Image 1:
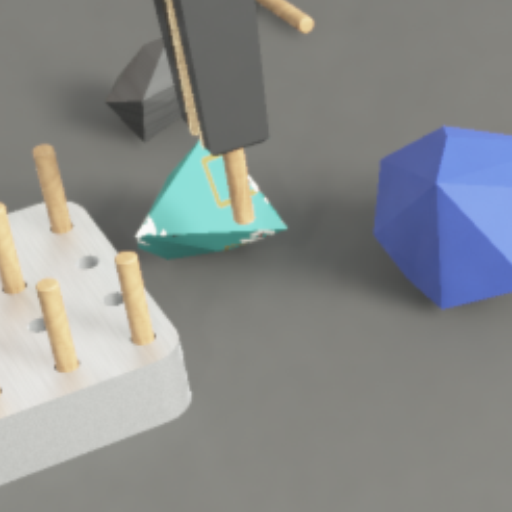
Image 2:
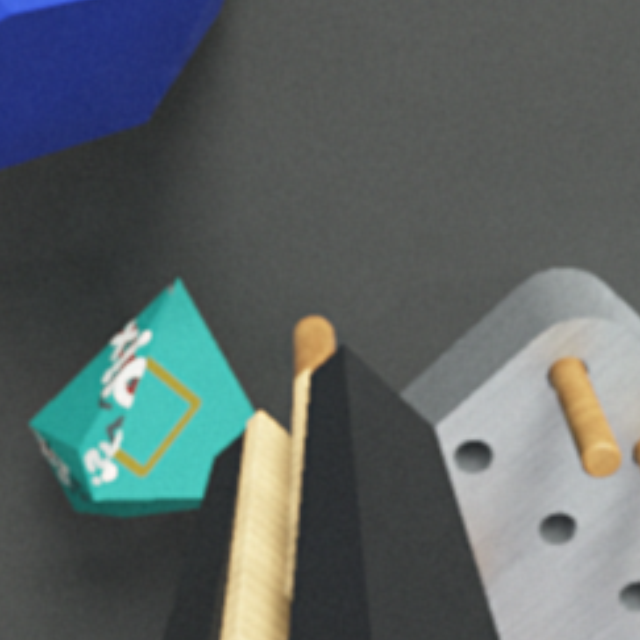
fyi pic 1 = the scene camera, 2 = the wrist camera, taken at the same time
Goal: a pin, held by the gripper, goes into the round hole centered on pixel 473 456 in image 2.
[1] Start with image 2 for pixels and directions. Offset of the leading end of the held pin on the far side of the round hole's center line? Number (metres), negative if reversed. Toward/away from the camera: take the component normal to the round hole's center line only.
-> -0.0322

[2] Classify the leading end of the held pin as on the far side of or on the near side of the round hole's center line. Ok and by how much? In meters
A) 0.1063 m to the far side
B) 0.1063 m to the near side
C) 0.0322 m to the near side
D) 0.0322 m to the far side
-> C
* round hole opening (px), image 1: (114, 299)
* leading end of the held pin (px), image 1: (244, 219)
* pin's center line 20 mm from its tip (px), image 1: (233, 160)
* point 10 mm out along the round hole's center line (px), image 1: (107, 269)
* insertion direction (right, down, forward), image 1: [0.02, 0.79, 0.62]
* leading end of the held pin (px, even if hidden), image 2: (313, 334)
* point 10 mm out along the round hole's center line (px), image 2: (480, 489)
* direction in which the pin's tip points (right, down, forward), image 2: [-0.05, -0.40, 0.92]
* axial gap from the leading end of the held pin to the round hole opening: 0.0130 m
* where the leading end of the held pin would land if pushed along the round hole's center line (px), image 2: (314, 297)
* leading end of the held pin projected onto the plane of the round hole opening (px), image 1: (250, 258)
